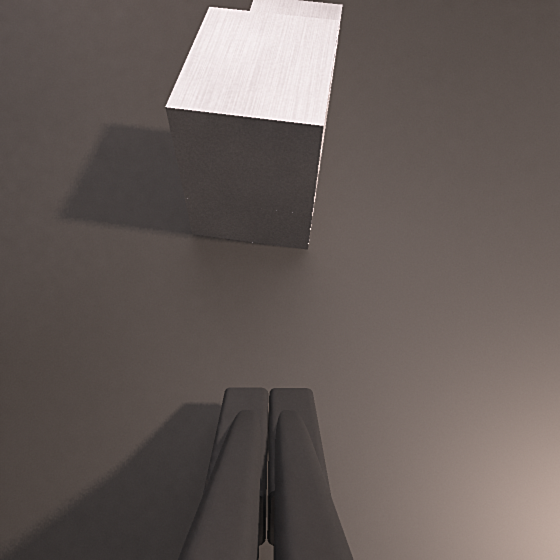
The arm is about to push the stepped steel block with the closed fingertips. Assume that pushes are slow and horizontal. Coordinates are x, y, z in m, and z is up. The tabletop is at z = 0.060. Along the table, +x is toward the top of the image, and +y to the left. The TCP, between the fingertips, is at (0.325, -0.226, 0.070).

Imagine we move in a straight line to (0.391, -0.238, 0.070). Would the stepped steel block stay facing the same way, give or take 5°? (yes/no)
no

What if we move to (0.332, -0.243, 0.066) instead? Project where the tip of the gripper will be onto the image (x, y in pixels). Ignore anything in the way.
(336, 385)
